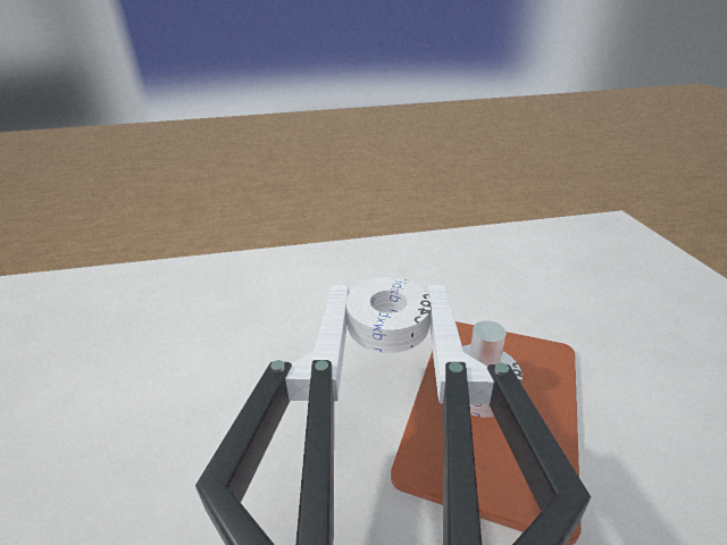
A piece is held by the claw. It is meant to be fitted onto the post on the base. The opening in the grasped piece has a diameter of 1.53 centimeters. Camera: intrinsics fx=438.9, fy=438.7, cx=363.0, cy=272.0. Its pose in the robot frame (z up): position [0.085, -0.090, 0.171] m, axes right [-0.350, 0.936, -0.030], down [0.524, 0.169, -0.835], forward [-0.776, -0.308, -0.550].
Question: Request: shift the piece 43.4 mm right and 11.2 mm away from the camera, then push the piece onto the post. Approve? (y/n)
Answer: Yes. It's already straight, so go ahead.

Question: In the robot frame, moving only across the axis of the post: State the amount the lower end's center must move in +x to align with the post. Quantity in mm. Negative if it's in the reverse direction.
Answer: -18.0

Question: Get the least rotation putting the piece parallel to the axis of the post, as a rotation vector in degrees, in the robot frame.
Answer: [1, -1, 0]

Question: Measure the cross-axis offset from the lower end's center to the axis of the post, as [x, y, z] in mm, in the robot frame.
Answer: [-18.0, 41.0, 0.0]

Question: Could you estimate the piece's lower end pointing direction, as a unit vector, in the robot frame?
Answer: [-0.01, -0.02, -1.00]
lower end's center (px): (388, 324)
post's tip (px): (489, 330)
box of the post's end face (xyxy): [473, 320, 506, 341]
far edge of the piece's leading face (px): (393, 299)
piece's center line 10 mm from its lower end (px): (388, 306)
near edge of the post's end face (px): (490, 341)
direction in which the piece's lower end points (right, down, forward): [0.02, 0.83, 0.56]
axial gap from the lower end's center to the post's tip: 7.1 mm
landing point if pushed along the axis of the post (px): (388, 336)
